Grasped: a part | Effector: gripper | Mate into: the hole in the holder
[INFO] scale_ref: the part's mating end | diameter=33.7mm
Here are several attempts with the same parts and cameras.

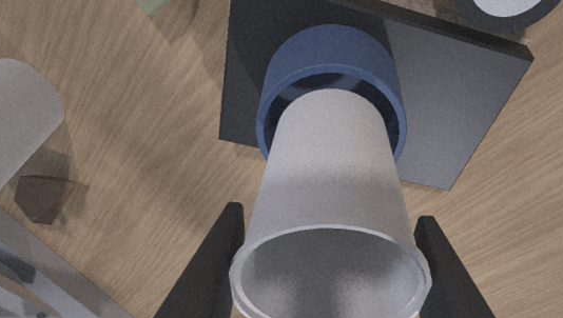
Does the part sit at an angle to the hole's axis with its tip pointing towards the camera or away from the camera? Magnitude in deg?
0°
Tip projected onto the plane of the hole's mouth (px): (331, 137)

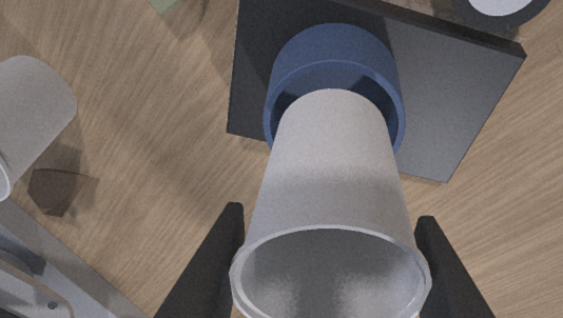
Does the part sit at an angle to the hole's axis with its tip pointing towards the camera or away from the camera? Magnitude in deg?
0°
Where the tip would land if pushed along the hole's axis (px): (332, 121)

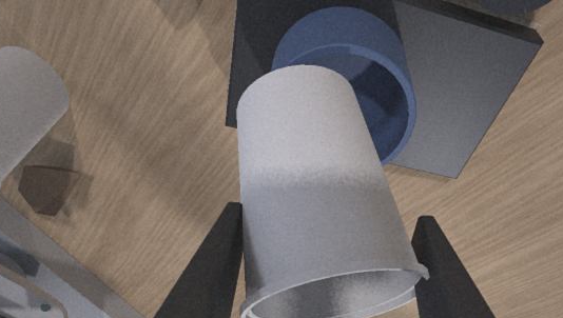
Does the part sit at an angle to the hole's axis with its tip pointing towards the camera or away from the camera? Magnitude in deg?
Towards, 18°
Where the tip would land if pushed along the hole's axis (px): (298, 98)

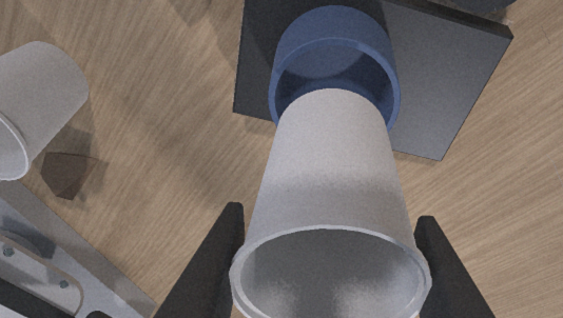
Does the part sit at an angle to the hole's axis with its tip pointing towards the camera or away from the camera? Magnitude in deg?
0°
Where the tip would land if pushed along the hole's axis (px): (332, 95)

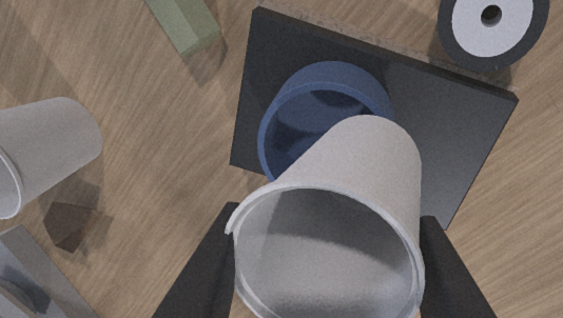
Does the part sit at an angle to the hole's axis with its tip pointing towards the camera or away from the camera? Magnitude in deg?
0°
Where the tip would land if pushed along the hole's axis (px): (368, 158)
